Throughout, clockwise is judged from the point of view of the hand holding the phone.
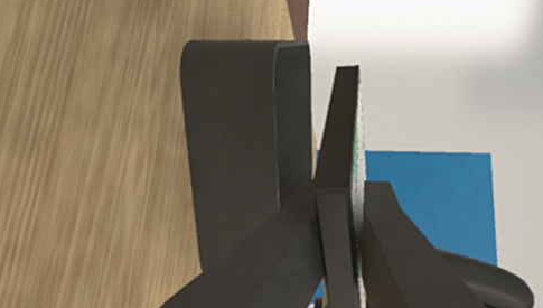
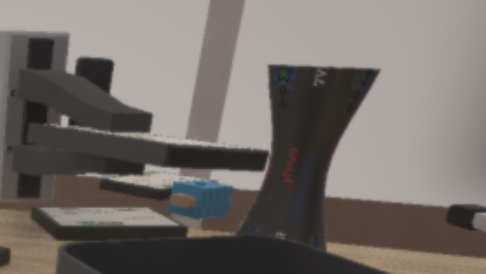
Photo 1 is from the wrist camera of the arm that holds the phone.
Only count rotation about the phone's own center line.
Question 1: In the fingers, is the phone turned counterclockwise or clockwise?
Counterclockwise
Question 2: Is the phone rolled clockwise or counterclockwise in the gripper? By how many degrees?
Counterclockwise, 4.4 degrees
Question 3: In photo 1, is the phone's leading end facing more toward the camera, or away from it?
Away
